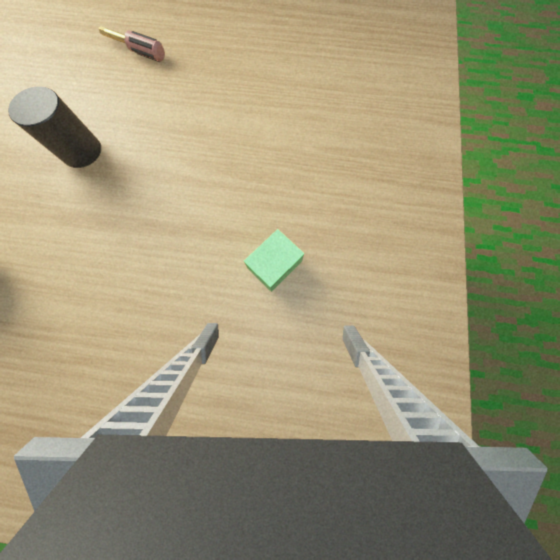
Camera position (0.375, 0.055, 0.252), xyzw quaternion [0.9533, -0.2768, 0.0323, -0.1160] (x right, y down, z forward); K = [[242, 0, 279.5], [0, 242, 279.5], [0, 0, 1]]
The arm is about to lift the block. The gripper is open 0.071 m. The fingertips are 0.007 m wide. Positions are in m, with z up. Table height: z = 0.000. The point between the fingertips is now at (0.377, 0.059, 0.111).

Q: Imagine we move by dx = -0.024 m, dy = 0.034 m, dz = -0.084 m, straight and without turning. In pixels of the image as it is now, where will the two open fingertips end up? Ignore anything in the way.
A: (200, 316) and (276, 317)

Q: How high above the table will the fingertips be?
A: 0.027 m

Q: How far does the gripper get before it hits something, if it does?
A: All the way

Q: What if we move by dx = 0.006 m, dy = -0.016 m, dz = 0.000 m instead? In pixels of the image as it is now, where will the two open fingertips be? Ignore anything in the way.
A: (242, 348) and (368, 350)

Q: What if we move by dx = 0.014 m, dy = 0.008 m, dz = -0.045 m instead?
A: (244, 314) and (337, 315)

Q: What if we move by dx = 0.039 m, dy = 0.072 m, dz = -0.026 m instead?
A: (225, 221) and (319, 222)

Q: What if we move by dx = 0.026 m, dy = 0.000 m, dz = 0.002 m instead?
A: (256, 306) and (379, 308)

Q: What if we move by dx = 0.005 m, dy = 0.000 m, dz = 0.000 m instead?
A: (226, 326) and (349, 328)

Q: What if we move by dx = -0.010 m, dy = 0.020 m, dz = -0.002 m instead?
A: (188, 309) and (308, 312)

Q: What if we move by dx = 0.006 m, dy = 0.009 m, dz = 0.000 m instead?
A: (221, 311) and (343, 313)

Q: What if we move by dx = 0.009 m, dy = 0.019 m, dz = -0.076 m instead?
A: (238, 310) and (317, 311)
